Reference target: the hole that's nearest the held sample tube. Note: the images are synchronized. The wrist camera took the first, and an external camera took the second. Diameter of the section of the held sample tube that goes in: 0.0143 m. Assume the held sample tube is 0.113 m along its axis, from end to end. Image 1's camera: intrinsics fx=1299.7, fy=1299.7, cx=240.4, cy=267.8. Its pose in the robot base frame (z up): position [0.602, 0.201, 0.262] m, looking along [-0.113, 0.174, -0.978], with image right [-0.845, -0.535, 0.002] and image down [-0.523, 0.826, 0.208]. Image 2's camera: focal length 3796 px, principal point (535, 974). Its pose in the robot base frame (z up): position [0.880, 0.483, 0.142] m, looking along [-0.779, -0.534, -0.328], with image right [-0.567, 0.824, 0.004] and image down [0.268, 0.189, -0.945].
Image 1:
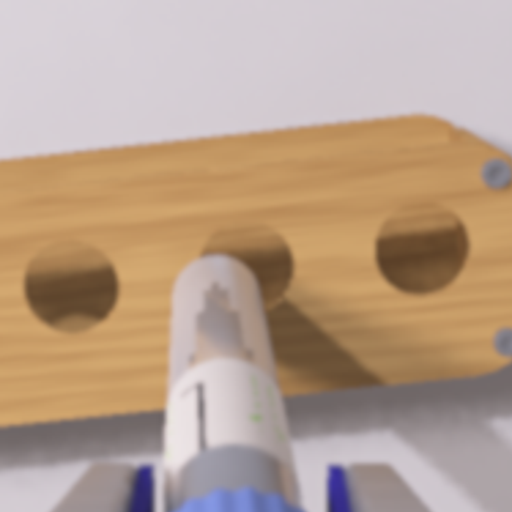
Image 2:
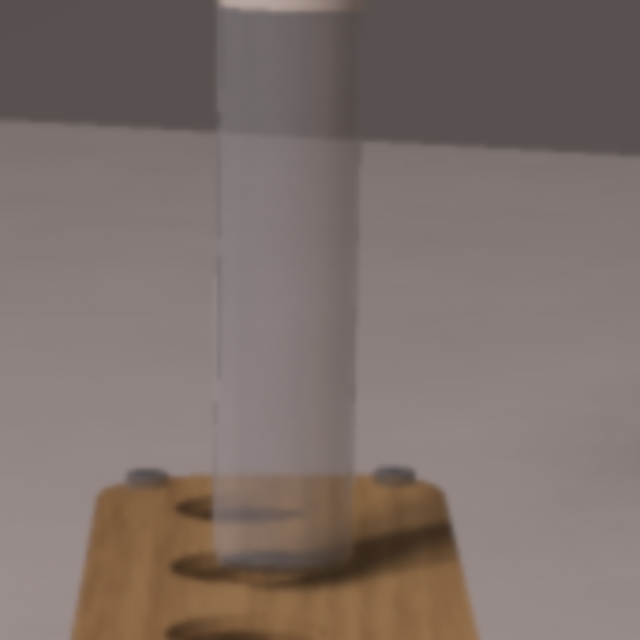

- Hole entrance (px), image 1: (246, 268)
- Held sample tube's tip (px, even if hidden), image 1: (216, 296)
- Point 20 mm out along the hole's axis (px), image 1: (247, 296)
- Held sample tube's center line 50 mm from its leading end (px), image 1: (224, 397)
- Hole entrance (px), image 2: (245, 566)
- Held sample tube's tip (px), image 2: (281, 562)
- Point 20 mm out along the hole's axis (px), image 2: (241, 376)
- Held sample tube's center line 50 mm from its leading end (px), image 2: (290, 68)
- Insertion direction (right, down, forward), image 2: [0.00, 0.94, 0.33]
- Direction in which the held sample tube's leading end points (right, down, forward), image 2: [-0.04, 0.96, 0.29]
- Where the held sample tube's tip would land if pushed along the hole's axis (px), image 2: (282, 577)
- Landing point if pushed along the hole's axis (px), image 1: (216, 293)
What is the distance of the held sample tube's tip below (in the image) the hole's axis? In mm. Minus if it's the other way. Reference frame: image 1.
4.3
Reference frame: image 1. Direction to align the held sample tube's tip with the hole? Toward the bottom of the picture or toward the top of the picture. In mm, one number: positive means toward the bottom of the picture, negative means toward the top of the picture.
-4.3
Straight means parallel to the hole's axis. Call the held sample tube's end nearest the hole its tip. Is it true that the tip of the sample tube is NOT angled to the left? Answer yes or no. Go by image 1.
no
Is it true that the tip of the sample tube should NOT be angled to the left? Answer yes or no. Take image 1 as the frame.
yes
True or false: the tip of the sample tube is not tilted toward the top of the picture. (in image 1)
False
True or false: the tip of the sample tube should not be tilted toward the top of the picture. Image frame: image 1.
True
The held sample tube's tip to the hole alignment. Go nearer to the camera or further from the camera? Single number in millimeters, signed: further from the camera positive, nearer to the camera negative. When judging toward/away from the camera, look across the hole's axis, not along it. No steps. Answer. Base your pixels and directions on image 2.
5.4
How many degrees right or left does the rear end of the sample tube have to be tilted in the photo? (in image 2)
2.0° left.
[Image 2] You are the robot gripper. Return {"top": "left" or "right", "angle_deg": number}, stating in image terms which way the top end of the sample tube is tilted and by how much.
{"top": "right", "angle_deg": 2.0}
